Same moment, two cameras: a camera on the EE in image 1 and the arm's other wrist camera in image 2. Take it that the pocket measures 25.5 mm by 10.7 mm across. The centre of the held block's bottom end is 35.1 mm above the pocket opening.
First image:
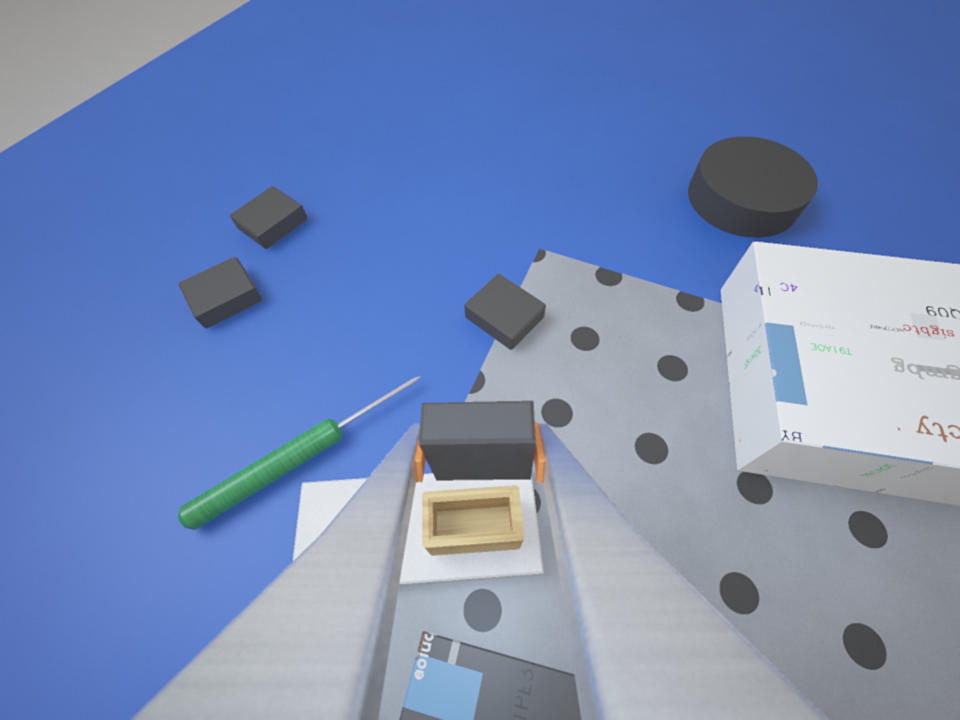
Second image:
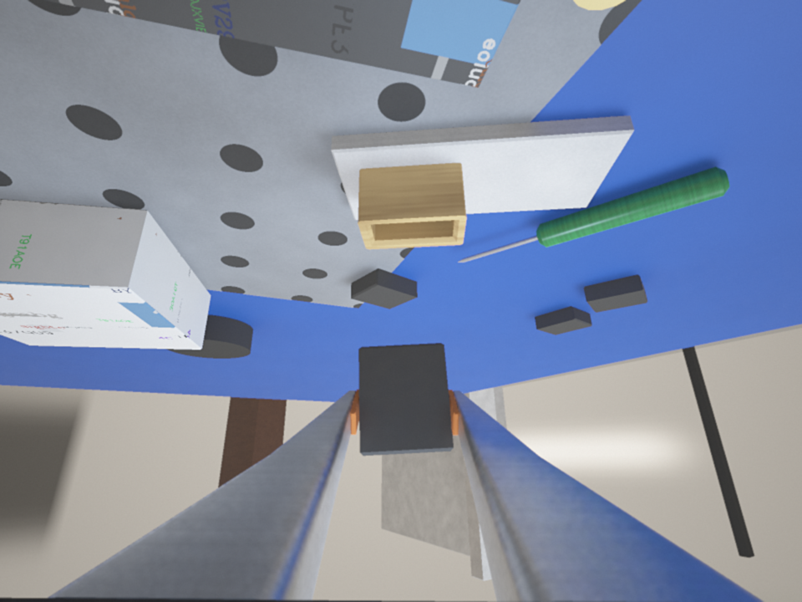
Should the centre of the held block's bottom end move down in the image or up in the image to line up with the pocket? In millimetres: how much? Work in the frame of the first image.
6.2 mm down
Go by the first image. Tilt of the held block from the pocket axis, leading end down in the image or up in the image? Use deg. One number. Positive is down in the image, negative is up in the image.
0.0
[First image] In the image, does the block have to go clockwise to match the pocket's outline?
No.
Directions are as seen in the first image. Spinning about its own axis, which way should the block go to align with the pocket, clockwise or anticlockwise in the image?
It should go anticlockwise.
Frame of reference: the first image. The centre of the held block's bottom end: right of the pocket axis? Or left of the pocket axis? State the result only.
right
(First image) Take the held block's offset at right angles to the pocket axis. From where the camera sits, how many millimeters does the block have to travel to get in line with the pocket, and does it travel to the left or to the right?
4.2 mm, to the left
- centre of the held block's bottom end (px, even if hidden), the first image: [483, 463]
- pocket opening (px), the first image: [471, 515]
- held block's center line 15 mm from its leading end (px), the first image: [480, 443]
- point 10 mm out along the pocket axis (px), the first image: [470, 508]
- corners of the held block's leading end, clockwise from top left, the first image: [441, 449], [526, 448], [527, 477], [440, 478]
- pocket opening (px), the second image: [412, 233]
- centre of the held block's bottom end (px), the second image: [401, 348]
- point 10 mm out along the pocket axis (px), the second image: [413, 262]
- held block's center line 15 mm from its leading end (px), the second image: [404, 399]
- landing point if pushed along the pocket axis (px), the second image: [399, 243]
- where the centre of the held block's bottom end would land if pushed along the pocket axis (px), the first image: [484, 495]
